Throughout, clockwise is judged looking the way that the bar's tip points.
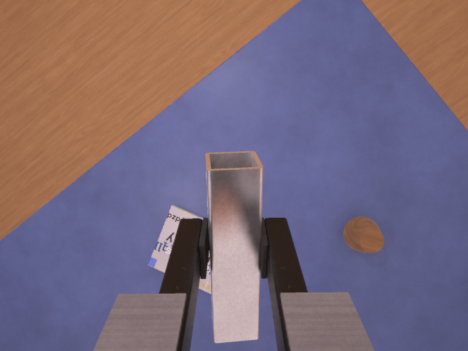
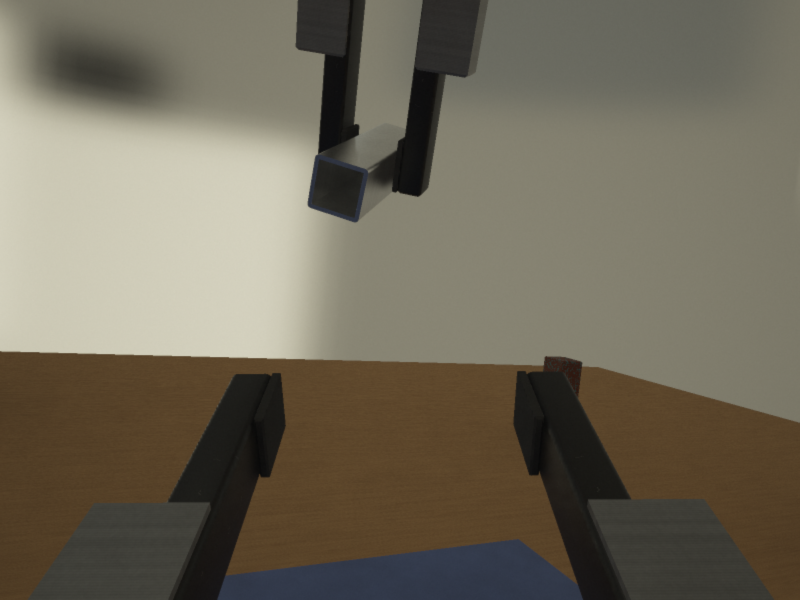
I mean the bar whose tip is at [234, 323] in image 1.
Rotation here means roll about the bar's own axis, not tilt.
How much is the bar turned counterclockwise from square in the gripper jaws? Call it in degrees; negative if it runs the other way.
6
